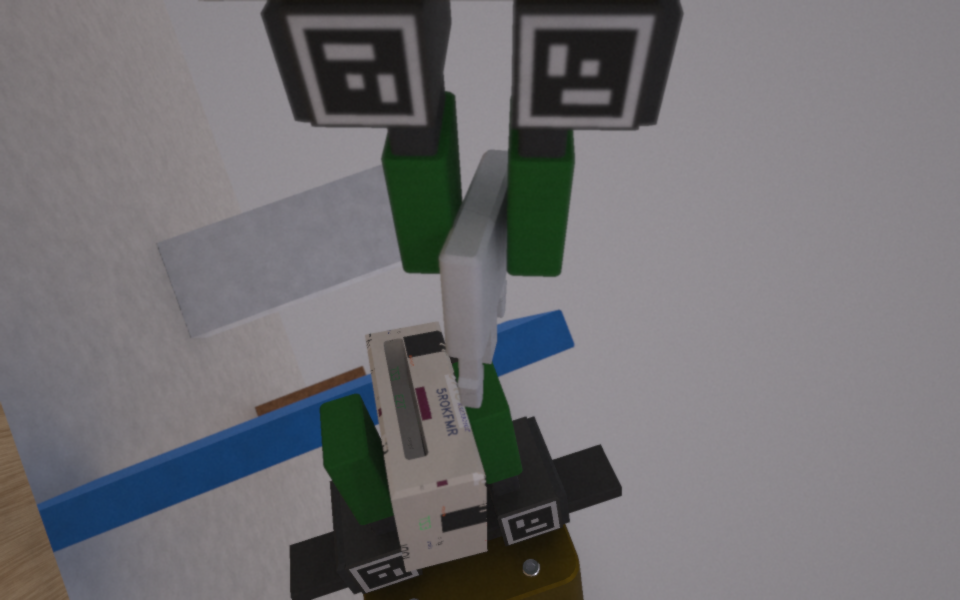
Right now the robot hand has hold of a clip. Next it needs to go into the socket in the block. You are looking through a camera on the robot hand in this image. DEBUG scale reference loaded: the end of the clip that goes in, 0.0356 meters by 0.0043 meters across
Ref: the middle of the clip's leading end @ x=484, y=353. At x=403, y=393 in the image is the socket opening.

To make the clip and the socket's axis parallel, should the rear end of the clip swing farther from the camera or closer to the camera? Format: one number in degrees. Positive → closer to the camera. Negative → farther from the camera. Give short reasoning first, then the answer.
Leading end at x=484, y=353
30 mm back along its center line: x=483, y=246
If it were straight, that would be at x=483, y=246
The difference has a component of 0.0 px closer to the camera
At about 2.99 px/mm, that's 0.0 / 2.99 = 0.0 mm
Its rear end leans asin(0.0 / 30) = 0° that way
Answer: 0
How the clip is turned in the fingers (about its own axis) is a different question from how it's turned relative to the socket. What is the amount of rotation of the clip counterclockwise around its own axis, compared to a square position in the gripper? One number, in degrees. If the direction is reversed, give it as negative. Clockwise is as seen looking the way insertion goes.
-8
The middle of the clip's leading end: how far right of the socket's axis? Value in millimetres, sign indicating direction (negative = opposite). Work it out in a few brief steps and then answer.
Leading end at x=484, y=353, socket at x=403, y=393
Gap along the axis ≈ 6.9 mm
Pushed straight in, it lands at x=485, y=373
Its miss has a component of 82.7 px right
Scale that way ≈ 4.28 px/mm
Offset = 82.7 / 4.28 = 19.3 mm
Answer: 19.3
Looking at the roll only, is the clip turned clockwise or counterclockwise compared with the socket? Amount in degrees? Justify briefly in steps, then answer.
Across its leading end, its midline runs from x=475, y=351 to x=494, y=354
Matched to the socket, that would run from x=475, y=354 to x=493, y=351
So it's rolled about 26° clockwise
Answer: clockwise, 26°
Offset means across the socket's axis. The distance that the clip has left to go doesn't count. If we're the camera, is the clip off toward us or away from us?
away from us
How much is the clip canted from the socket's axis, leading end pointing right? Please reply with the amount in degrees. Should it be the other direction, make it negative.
0
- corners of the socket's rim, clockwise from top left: x=382, y=341, x=402, y=337, x=429, y=455, x=405, y=460
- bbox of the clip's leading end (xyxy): [460, 306, 505, 408]
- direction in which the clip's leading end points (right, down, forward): [0.02, 0.76, 0.65]
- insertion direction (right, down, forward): [0.02, 0.76, 0.65]
